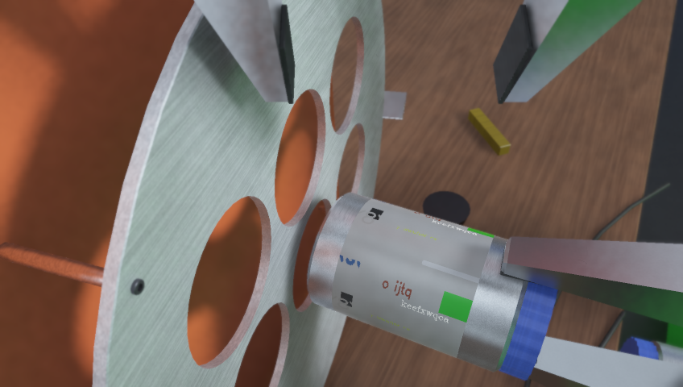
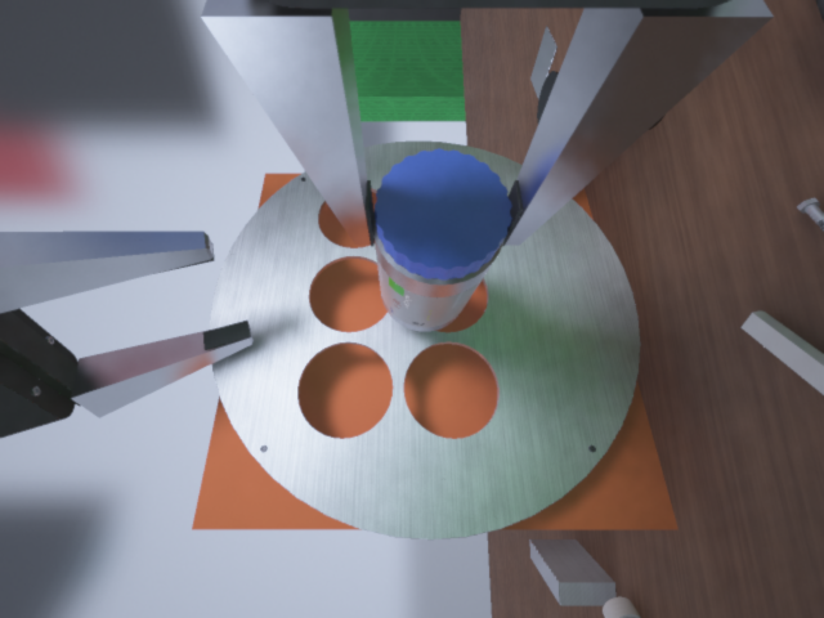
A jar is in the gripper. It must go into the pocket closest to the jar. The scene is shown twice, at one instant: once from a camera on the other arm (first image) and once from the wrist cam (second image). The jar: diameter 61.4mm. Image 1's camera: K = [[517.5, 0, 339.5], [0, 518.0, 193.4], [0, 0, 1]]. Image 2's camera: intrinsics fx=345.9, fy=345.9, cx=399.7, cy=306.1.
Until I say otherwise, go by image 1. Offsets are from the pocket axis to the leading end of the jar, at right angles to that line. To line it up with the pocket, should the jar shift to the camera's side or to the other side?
the other side
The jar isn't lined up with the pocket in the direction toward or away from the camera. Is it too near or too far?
Too near
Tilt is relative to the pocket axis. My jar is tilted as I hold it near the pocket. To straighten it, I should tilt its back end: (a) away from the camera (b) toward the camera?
a
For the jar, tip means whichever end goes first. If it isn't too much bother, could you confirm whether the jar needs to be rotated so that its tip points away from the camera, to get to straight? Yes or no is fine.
No
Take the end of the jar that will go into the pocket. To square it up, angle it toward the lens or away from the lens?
Toward the lens
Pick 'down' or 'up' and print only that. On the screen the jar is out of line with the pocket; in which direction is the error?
up
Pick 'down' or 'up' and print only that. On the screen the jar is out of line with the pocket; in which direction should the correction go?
down
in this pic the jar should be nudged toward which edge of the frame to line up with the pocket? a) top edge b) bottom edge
b
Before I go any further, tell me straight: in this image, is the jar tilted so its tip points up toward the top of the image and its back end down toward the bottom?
Yes
